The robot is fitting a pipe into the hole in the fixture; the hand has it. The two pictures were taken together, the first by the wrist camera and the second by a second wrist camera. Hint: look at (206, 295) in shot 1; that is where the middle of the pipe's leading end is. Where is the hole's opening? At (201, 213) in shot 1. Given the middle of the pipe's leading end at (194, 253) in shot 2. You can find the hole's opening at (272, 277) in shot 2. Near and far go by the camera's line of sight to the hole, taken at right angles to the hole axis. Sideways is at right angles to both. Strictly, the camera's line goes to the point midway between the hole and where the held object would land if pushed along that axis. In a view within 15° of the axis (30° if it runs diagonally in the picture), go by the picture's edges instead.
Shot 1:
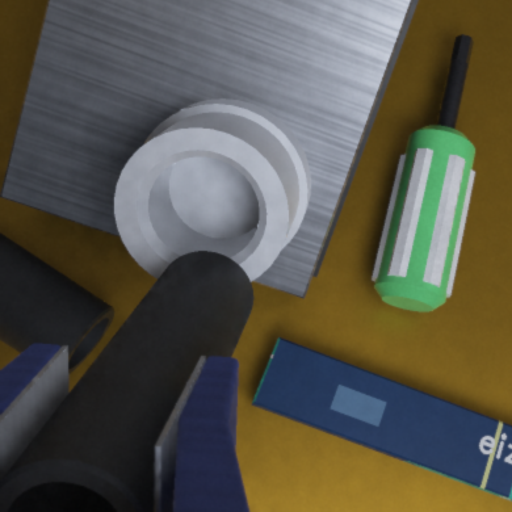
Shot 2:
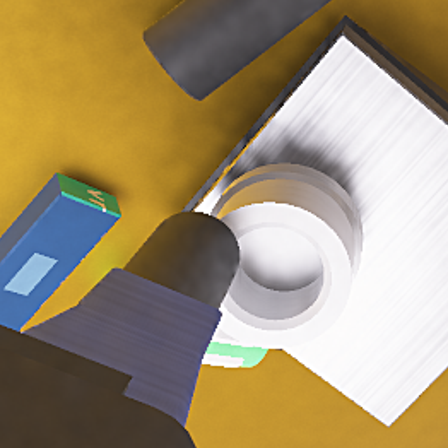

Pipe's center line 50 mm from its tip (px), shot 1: (138, 410)
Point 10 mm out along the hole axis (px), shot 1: (190, 226)
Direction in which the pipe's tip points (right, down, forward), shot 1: [-0.02, -0.28, 0.96]
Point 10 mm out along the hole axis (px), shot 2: (266, 295)
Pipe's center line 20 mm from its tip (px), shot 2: (172, 288)
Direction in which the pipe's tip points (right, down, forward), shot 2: [-0.02, -0.28, 0.96]
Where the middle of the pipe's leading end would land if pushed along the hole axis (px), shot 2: (195, 252)
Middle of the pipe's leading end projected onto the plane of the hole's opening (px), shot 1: (207, 293)

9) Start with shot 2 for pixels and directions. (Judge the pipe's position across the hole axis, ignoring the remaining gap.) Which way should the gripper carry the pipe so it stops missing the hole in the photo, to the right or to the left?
It should carry it to the right.

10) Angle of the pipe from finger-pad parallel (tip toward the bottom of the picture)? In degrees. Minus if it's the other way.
0

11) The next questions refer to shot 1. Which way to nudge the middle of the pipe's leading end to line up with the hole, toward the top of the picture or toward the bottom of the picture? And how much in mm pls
Up, 19.7 mm

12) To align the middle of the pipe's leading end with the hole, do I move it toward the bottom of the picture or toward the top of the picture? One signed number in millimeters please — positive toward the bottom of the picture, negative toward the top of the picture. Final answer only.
-19.7
